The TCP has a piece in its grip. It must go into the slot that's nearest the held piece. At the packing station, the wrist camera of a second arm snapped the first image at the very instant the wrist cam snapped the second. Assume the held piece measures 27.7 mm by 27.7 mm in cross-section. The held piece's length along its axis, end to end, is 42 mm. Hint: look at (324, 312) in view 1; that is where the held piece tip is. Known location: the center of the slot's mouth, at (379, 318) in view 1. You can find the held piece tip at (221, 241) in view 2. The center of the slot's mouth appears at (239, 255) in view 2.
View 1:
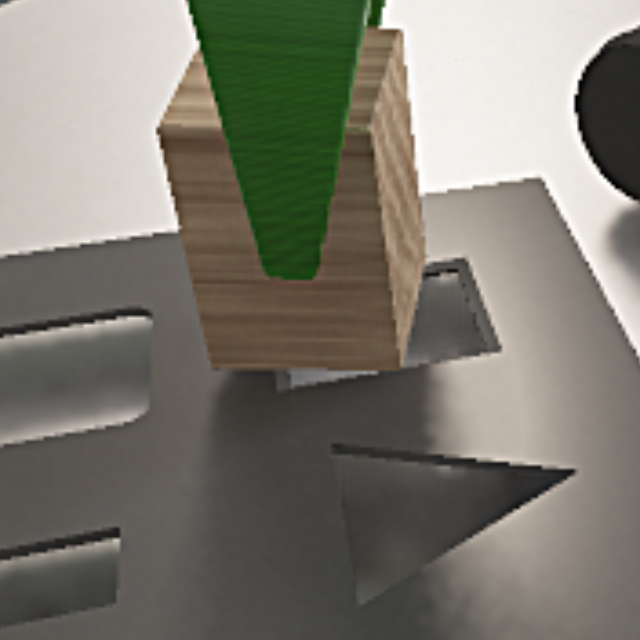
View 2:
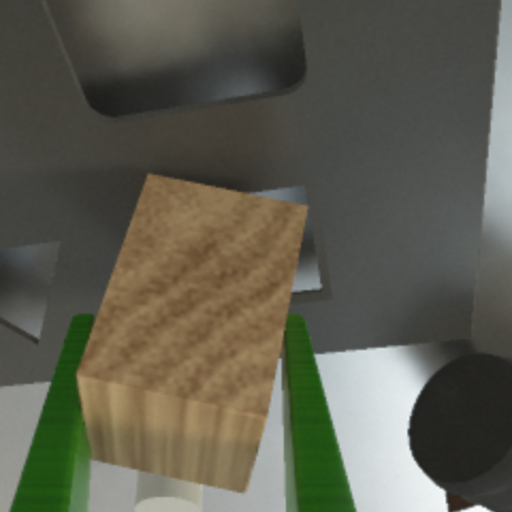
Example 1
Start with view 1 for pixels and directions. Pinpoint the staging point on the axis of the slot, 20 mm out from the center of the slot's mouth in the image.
(361, 204)
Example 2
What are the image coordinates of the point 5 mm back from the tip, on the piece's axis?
(320, 286)
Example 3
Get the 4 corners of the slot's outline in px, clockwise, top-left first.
(278, 292), (456, 263), (487, 347), (290, 382)
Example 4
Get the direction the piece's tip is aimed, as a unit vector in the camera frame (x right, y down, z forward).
[-0.03, 0.78, 0.62]
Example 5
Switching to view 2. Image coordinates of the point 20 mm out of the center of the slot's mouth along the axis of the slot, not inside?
(238, 337)
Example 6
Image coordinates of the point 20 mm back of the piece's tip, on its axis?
(198, 328)
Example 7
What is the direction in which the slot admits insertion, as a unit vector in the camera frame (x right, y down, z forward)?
[0.03, -0.82, 0.58]
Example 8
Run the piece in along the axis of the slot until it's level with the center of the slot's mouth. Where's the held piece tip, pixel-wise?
(222, 227)
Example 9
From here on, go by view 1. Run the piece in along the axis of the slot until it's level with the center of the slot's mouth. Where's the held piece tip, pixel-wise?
(328, 332)
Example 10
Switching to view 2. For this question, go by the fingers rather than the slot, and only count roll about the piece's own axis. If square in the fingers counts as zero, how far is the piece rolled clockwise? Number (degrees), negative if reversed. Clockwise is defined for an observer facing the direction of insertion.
4
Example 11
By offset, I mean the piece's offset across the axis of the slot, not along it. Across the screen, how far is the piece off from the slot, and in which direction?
3.3 mm to the left
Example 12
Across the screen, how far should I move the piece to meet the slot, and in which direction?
3.3 mm to the right
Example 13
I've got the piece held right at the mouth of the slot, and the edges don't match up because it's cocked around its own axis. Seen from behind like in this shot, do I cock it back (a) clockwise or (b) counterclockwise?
b
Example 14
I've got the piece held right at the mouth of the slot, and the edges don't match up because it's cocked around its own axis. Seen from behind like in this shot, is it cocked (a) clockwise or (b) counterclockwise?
a
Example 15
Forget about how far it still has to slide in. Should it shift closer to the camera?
No
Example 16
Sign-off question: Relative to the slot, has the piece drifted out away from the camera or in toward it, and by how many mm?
In toward the camera, 7.5 mm
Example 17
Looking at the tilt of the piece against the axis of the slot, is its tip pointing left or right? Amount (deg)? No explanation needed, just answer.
Right, 10°
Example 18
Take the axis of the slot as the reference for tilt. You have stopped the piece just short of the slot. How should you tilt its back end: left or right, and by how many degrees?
Right, 10°
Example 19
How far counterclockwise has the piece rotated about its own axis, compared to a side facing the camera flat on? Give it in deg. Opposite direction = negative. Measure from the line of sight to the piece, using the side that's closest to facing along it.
5
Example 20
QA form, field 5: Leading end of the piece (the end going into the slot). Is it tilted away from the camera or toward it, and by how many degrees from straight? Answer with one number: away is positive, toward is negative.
-2°
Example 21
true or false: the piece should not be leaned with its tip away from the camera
false
